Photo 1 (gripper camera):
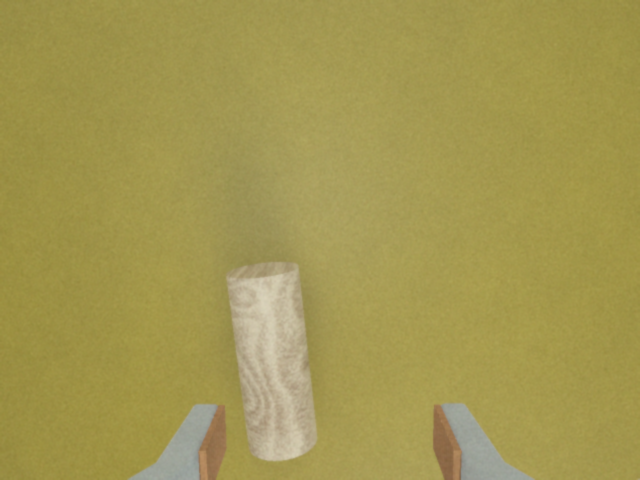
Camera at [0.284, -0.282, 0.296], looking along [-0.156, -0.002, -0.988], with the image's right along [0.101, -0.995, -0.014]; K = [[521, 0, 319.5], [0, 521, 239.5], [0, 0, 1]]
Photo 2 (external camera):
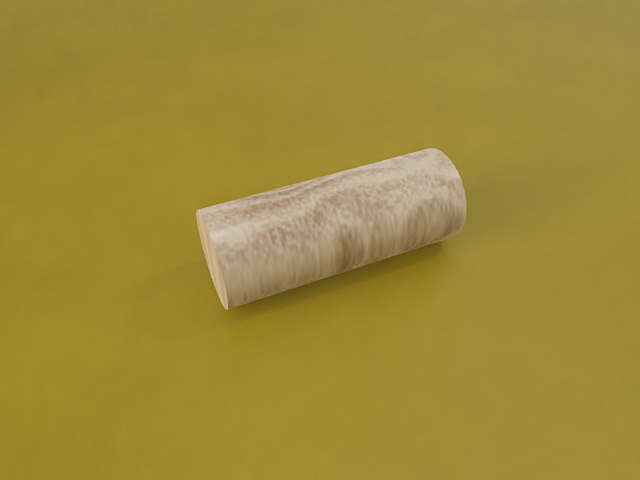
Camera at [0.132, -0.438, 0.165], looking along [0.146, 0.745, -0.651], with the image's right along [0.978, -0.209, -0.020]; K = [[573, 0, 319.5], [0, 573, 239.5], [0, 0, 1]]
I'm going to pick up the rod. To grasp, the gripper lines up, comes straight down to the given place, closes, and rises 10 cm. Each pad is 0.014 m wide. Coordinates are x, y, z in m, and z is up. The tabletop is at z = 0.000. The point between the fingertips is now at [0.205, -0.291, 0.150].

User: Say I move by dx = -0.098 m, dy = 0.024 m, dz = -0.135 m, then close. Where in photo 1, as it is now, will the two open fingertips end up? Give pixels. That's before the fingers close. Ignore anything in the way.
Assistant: [217, 460] and [323, 459]

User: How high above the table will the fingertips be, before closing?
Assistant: 0.016 m

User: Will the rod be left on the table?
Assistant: Yes
